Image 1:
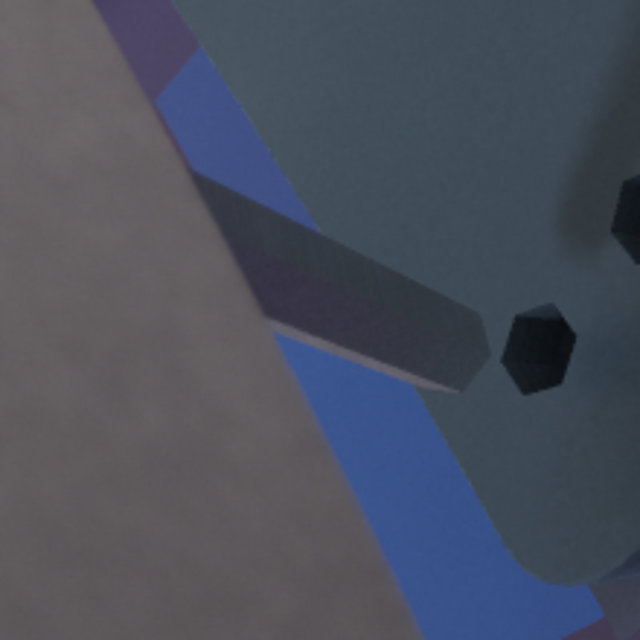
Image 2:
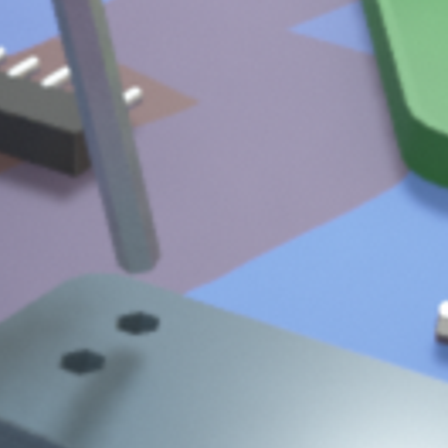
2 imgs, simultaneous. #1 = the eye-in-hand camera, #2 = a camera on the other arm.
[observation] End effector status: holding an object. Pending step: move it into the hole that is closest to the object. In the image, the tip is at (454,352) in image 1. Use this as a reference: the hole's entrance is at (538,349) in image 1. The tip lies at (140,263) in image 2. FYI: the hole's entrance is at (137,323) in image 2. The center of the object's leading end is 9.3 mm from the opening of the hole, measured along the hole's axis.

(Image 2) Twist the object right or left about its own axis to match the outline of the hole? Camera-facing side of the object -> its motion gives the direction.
Right
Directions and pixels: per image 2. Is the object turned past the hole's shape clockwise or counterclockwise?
clockwise
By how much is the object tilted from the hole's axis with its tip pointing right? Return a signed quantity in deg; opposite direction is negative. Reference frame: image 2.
10
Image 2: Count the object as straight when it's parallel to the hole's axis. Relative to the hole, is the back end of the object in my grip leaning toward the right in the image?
No
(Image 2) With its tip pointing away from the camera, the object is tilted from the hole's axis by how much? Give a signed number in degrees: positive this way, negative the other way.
10
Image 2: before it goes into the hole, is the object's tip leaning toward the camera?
no
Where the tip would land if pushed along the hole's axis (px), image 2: (141,320)
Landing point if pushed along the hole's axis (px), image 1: (530,357)
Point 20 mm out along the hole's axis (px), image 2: (134,196)
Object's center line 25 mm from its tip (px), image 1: (253,264)
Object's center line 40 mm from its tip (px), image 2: (79,12)
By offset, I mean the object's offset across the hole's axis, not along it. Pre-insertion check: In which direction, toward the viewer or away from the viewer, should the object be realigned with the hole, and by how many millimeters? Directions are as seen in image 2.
Toward the viewer, 1 mm
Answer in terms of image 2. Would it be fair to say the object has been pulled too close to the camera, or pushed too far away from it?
pushed
